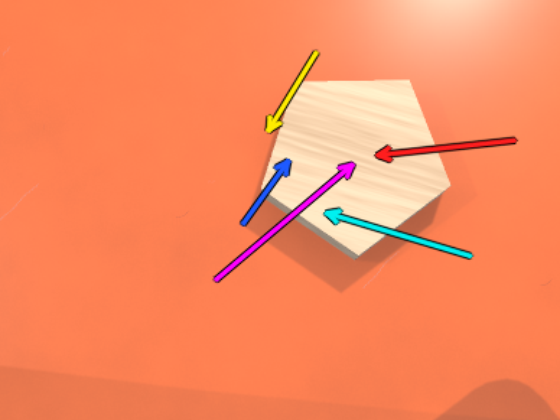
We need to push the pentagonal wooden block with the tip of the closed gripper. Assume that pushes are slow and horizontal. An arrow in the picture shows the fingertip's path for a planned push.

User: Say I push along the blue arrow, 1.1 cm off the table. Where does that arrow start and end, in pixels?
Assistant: From (243, 223) to (287, 161)

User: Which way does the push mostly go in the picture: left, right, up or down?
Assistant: up

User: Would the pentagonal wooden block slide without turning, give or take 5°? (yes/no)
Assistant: no
